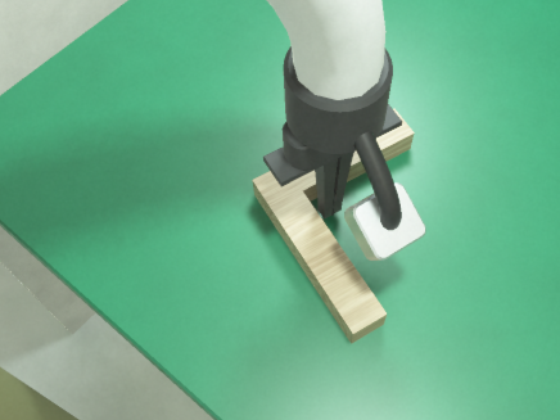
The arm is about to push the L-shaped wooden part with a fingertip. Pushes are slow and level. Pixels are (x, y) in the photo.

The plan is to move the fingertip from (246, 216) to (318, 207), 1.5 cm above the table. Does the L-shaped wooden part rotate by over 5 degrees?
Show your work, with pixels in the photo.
In the photo, it goes mostly right.
The center of mass is at (330, 208).
The push's line passes through the center of mass.
Pushing right, through the center of mass, slides it with almost no turn.
Answer: No.
